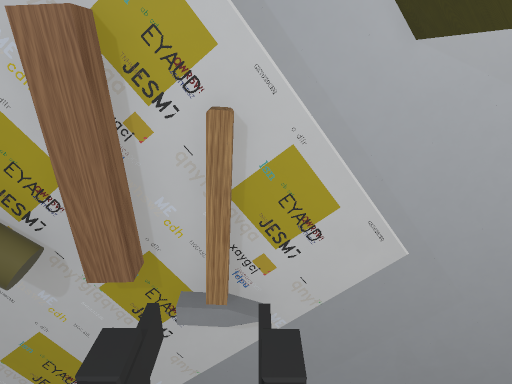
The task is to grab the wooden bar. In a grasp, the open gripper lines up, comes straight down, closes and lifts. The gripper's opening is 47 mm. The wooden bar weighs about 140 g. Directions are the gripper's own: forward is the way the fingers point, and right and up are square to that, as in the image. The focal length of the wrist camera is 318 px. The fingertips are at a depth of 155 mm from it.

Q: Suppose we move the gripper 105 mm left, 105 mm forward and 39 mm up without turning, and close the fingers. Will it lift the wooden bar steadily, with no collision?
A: Yes

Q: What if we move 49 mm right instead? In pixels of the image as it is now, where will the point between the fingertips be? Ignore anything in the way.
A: (310, 318)

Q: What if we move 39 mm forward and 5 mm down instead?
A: (219, 276)

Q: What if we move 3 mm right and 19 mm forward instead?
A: (221, 291)

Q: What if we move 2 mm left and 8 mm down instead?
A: (207, 330)

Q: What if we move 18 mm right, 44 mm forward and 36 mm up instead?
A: (248, 211)

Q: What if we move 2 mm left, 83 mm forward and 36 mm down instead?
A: (225, 273)

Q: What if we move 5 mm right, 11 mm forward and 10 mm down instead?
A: (222, 316)

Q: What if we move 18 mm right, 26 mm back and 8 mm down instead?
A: (245, 379)
